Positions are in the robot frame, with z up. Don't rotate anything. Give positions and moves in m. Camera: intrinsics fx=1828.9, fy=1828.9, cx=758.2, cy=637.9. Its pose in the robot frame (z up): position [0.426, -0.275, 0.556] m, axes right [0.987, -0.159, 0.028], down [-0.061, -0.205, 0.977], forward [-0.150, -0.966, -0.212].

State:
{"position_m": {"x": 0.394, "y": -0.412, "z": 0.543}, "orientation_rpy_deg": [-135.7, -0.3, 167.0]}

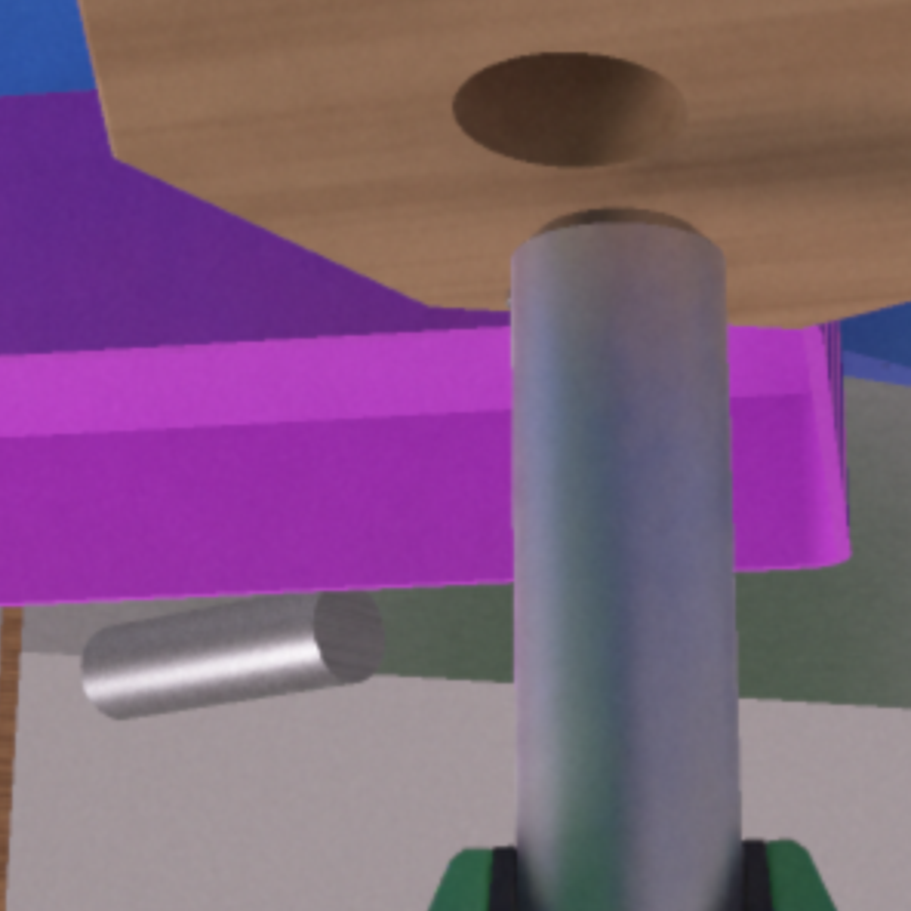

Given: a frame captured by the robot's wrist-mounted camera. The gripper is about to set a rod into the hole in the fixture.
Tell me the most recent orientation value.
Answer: [-135.7, -0.3, 167.0]

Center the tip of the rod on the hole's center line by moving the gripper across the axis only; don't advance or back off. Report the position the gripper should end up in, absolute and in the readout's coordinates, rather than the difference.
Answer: {"x": 0.392, "y": -0.403, "z": 0.543}
